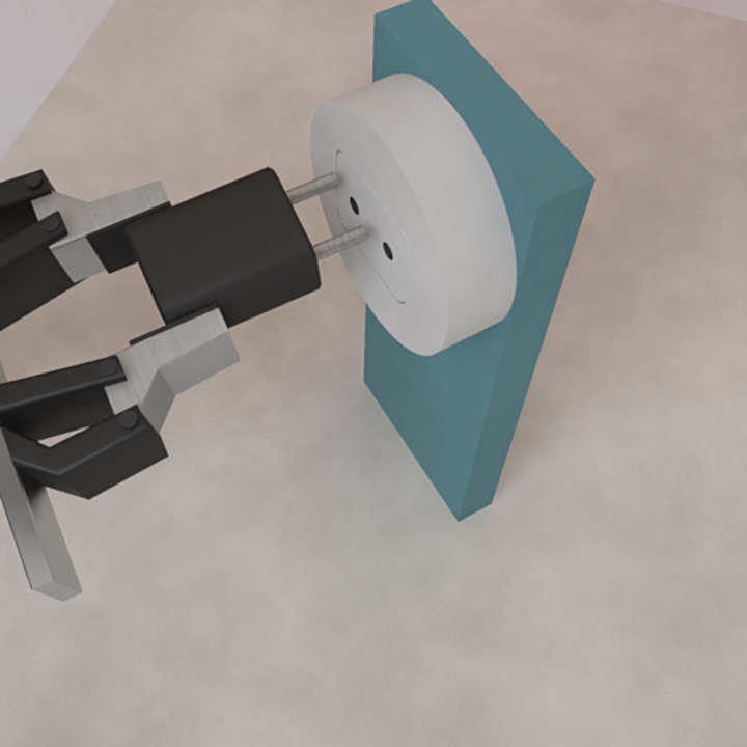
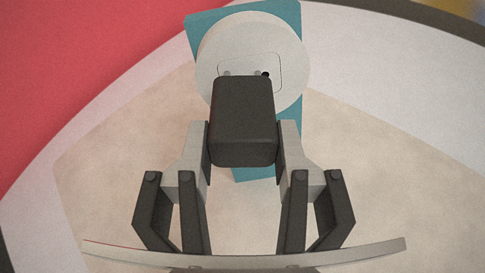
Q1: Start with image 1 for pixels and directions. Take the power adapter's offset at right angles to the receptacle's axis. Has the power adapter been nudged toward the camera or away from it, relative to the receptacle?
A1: Toward it

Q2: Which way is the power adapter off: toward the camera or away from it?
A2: Toward the camera, 3.0 mm.

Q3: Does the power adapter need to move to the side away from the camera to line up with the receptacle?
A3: Yes

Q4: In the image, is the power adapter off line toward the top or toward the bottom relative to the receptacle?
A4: Toward the top

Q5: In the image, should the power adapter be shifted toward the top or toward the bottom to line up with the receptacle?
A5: Toward the bottom

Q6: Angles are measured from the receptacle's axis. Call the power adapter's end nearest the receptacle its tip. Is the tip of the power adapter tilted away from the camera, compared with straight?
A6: No

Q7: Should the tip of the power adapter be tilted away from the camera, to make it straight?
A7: Yes

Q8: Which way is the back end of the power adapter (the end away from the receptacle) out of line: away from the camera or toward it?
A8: Away from the camera
